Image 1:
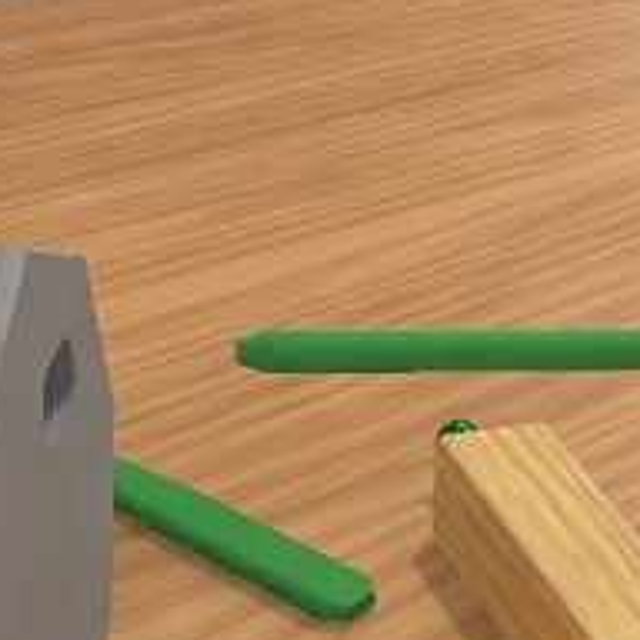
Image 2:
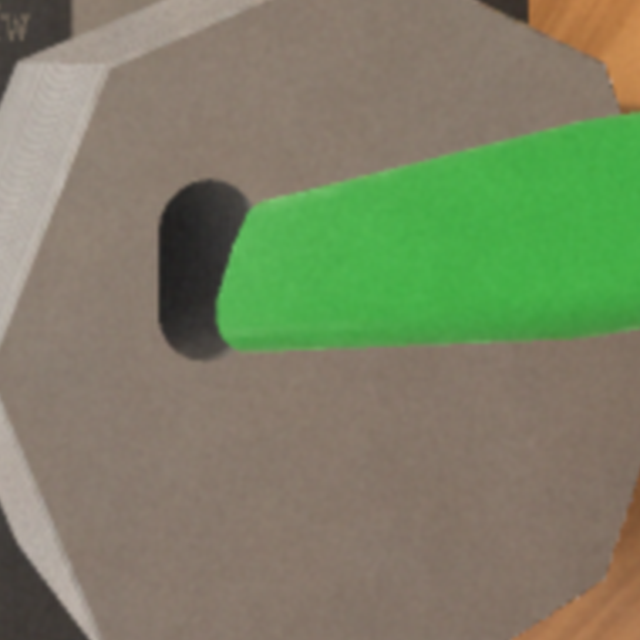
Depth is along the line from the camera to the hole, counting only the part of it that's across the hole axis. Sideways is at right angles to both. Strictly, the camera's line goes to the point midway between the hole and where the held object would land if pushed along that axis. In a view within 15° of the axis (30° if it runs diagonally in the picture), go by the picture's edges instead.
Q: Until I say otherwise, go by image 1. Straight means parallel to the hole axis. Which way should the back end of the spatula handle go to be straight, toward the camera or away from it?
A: Toward the camera, by 11.4°.
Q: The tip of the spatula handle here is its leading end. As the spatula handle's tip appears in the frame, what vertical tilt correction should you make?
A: Tip tilted up
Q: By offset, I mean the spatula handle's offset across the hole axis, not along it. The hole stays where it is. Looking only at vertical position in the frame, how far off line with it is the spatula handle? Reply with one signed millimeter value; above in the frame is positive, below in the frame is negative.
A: +6.4 mm
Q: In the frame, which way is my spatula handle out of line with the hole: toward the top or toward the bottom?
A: top
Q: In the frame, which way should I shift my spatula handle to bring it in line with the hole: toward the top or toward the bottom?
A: bottom
